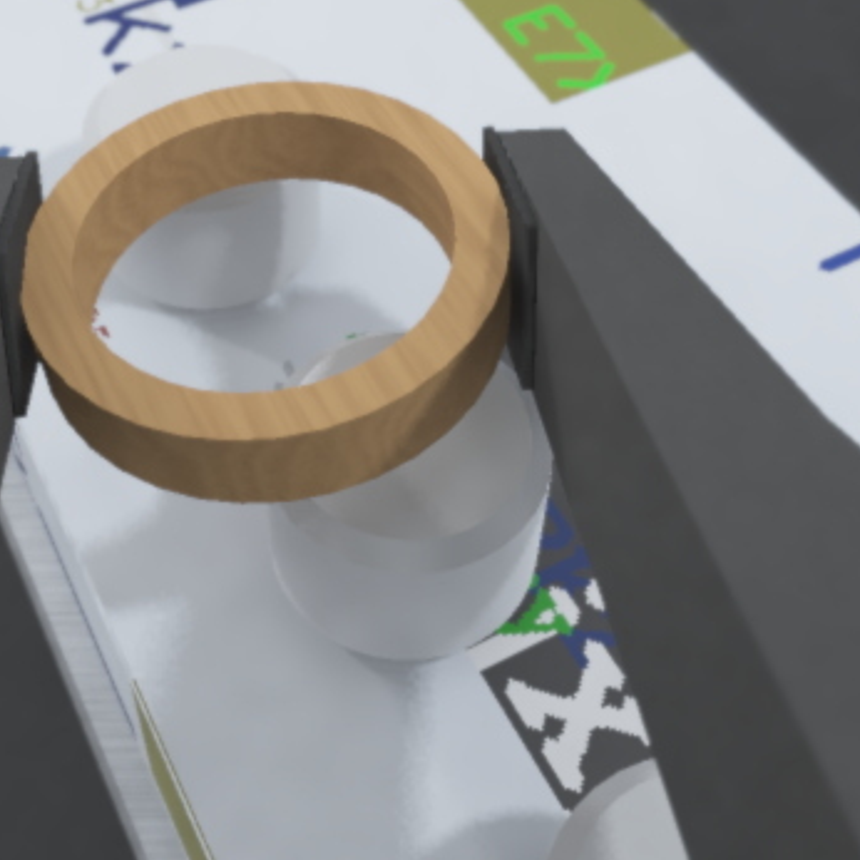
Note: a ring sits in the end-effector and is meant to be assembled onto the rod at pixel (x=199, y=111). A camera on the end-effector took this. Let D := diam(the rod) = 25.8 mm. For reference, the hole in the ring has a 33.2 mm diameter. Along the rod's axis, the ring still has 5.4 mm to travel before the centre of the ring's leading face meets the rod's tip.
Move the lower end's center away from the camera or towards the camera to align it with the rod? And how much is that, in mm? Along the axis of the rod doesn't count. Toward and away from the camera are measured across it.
Away, 32.0 mm
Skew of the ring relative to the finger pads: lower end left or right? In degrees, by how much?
Right, 5°
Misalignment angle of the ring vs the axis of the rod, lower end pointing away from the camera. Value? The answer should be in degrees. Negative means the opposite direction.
-3
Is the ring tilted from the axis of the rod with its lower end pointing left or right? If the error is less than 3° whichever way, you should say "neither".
Right
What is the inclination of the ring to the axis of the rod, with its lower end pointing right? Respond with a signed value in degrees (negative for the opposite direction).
4
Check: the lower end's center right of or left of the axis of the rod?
Right
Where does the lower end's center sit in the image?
(273,307)
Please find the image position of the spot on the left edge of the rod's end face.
(98,120)
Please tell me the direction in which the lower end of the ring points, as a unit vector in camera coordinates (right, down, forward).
[0.10, 0.72, 0.69]
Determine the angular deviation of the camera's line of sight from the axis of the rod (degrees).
46°
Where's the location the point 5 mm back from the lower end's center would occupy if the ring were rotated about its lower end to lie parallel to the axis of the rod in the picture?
(271,271)
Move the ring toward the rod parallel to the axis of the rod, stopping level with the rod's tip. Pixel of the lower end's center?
(276,343)
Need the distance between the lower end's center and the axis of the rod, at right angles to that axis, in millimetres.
32.4 mm
